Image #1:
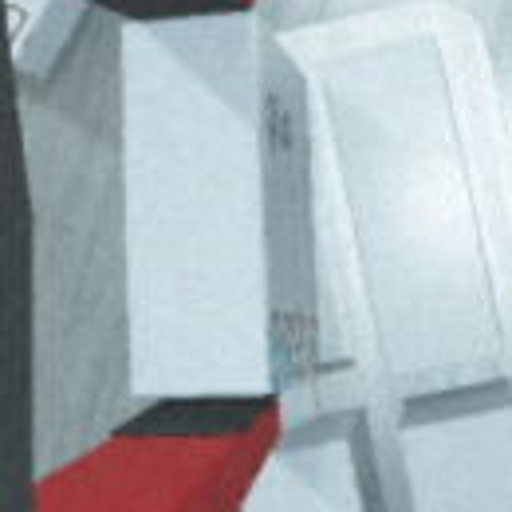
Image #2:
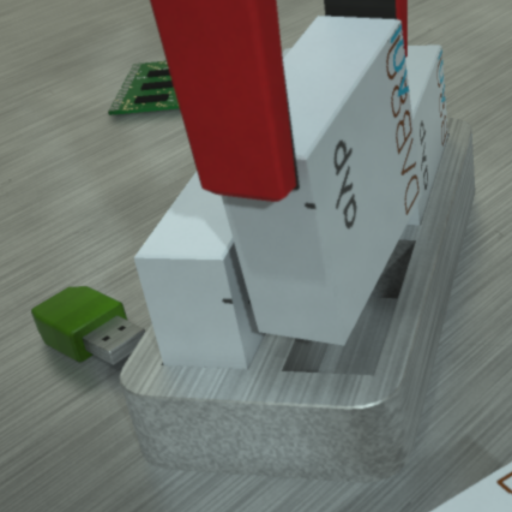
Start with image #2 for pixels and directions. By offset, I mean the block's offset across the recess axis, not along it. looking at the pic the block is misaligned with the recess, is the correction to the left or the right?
to the right

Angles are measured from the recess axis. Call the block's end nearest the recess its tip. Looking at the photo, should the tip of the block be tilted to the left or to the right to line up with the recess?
To the left.

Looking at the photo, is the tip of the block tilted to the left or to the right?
To the right.

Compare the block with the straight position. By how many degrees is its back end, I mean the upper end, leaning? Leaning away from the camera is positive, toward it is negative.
-6°

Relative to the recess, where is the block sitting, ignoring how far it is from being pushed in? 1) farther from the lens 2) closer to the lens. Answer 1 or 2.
2

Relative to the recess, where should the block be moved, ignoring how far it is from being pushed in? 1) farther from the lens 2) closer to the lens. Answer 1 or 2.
1

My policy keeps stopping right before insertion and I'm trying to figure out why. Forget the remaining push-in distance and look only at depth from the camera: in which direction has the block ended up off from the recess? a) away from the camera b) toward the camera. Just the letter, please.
b

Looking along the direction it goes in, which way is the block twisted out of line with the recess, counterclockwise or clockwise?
It's twisted 9° clockwise out of line.
